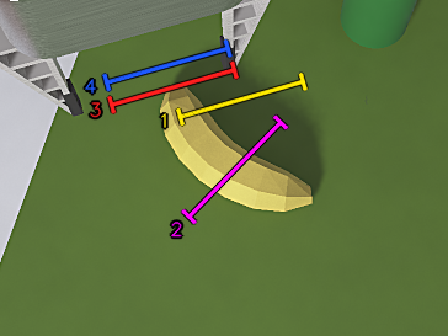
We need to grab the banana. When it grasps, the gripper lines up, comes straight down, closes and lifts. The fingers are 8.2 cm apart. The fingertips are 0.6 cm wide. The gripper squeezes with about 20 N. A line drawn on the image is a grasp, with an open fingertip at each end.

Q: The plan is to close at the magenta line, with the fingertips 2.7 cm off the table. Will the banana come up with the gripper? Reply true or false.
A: false
